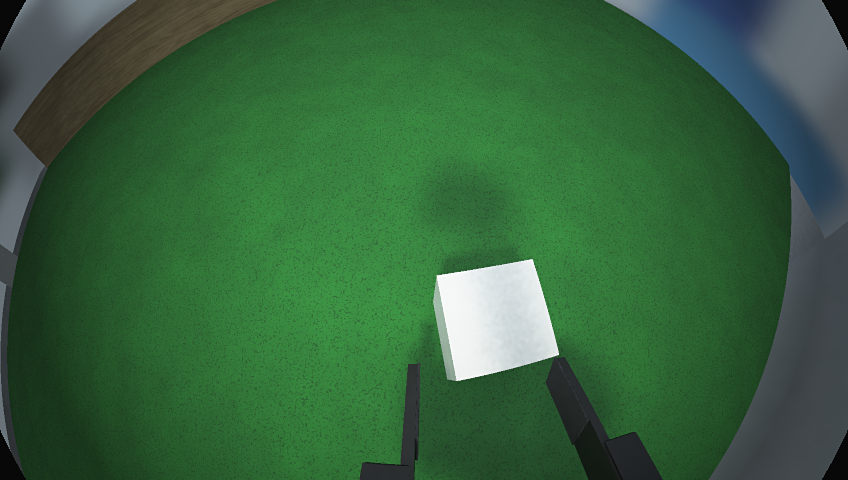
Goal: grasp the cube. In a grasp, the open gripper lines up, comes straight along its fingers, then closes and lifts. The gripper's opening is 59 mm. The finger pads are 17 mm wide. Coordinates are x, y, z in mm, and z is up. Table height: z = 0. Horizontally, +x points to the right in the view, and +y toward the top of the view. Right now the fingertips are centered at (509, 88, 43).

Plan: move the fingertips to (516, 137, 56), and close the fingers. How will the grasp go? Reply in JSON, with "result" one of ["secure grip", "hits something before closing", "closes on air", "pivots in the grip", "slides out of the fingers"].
{"result": "closes on air"}

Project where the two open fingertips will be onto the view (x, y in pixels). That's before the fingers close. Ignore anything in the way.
(435, 259) and (560, 259)

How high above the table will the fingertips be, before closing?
56 mm

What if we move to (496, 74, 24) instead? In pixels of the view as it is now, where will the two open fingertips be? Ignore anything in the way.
(392, 402) and (511, 399)
